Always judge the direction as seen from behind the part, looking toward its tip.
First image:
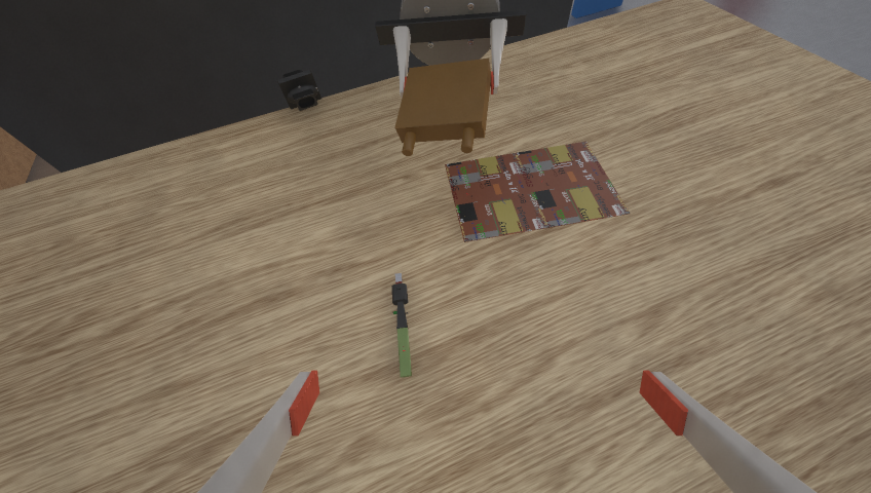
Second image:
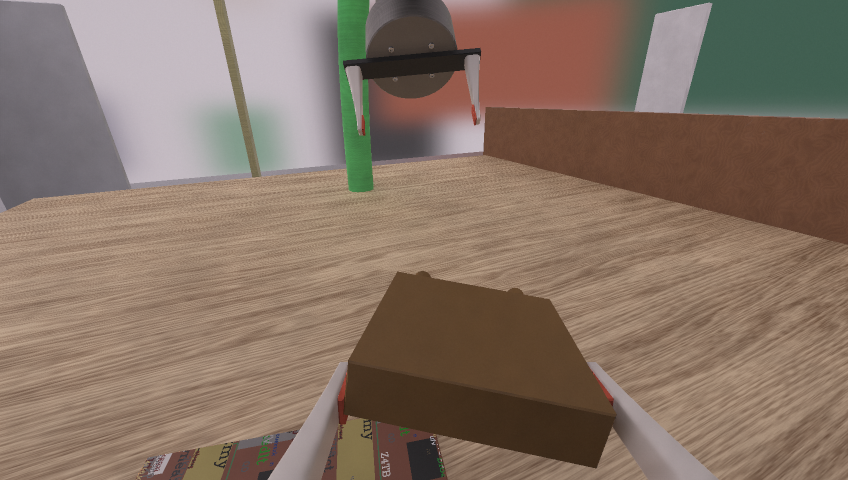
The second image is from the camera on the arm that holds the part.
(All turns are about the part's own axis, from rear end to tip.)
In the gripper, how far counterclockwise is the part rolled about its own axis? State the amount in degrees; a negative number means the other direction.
-8.6
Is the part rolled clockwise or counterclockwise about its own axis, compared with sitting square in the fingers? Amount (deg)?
Clockwise, 8.6°
